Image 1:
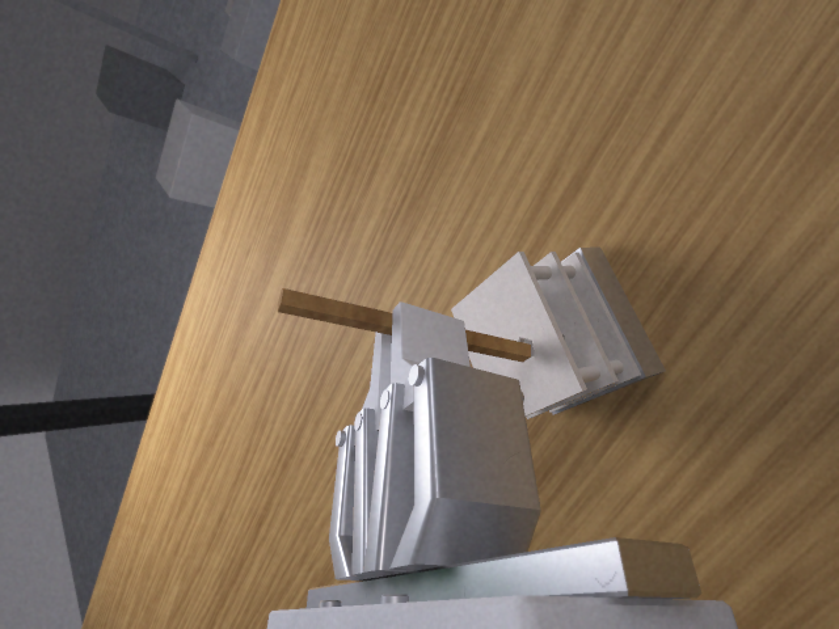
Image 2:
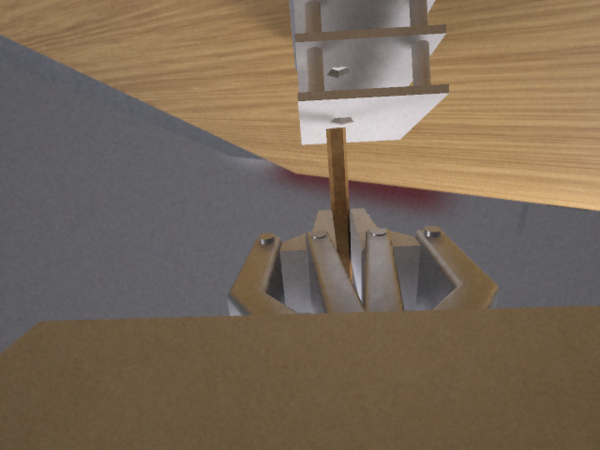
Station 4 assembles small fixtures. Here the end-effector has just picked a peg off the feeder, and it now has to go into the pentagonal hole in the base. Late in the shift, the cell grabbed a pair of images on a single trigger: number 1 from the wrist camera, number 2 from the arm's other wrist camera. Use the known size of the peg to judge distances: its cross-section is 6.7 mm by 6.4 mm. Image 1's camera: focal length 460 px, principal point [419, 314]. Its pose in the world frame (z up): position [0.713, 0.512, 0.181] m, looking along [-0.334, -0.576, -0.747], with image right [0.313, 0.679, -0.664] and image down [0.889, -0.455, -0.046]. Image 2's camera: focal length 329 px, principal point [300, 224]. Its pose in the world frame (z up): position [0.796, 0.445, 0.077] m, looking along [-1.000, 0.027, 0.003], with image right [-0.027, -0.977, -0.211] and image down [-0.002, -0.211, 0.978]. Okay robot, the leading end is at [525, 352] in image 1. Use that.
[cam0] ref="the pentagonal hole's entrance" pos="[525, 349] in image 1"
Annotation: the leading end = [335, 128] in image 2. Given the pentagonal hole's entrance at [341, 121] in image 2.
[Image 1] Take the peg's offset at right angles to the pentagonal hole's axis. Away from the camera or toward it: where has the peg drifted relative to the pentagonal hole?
Toward it
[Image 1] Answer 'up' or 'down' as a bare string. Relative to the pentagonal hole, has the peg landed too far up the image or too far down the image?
down
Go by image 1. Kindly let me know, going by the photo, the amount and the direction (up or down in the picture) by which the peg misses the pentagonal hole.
Down, 1 mm
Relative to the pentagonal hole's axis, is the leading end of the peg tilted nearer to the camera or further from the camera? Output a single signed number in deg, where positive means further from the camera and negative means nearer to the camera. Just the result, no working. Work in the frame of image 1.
-8
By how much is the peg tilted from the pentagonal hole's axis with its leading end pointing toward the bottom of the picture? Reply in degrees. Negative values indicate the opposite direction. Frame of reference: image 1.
18
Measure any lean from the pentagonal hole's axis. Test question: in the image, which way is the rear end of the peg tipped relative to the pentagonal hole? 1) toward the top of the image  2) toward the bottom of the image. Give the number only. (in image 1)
1
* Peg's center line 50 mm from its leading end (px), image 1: [387, 322]
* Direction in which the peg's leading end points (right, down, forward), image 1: [0.89, 0.21, 0.40]
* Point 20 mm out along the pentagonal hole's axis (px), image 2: [344, 179]
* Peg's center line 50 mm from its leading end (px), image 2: [343, 261]
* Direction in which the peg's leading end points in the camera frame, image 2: [-0.09, -0.94, -0.32]
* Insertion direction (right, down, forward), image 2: [-0.05, -1.00, 0.00]
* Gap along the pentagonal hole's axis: 3 mm
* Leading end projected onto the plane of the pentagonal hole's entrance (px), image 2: [335, 119]
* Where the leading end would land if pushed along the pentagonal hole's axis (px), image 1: [531, 351]
